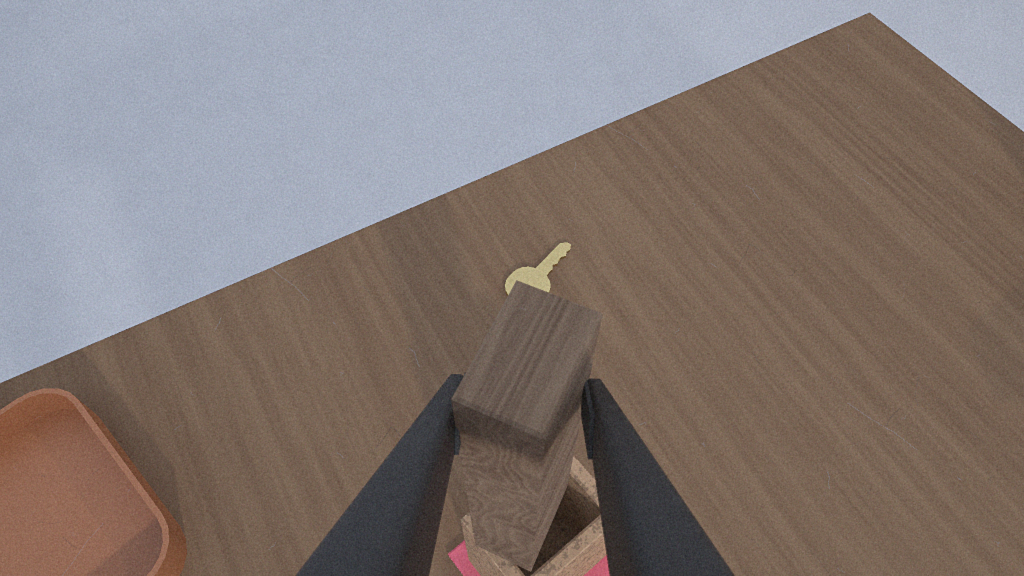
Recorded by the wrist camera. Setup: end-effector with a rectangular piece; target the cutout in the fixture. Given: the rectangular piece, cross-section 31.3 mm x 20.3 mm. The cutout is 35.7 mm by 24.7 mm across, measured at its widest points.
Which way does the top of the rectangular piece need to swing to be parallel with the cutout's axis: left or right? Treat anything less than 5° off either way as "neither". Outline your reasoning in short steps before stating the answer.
Bottom at (522, 515)
50 mm back along its center line: (524, 466)
If it were straight, that would be at (524, 466)
The difference has a component of 0.0 px right
At about 3.52 px/mm, that's 0.0 / 3.52 = 0.0 mm
Its top leans asin(0.0 / 50) = 0° that way
So: neither

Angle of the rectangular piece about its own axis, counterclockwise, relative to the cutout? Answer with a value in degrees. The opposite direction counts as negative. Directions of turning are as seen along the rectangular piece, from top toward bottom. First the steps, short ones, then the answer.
Across its bottom, its midline runs from (497, 504) to (547, 527)
Matched to the cutout, that would run from (505, 494) to (540, 537)
So it's rolled about 26° counterclockwise
So: 26

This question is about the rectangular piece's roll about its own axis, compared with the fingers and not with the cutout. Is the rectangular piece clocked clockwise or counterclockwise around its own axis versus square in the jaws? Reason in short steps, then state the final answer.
Across its bottom, its midline runs from (497, 504) to (547, 527)
Square in the fingers, that would run from (495, 514) to (549, 516)
So it's rolled about 23° clockwise
So: clockwise

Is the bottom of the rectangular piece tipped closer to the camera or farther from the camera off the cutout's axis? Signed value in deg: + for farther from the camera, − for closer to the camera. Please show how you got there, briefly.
If it were straight, the rectangular piece would be seen about 15° from end-on
It's seen about 15° from end-on
Its top leans 15 - 15 = 0°
So: 0

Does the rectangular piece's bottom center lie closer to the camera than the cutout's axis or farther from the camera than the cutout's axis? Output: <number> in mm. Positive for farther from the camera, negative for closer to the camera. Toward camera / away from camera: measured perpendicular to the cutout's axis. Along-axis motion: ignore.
-3.4

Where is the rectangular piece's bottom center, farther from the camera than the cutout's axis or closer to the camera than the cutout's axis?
closer

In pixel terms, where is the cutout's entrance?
(543, 516)

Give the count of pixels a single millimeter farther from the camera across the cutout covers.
2.8

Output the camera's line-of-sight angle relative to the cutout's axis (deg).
16°

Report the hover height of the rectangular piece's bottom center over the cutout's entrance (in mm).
10.0 mm

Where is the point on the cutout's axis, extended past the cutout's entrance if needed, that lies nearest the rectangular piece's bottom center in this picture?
(544, 508)

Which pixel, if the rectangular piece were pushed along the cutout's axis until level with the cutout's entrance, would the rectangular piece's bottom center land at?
(521, 523)
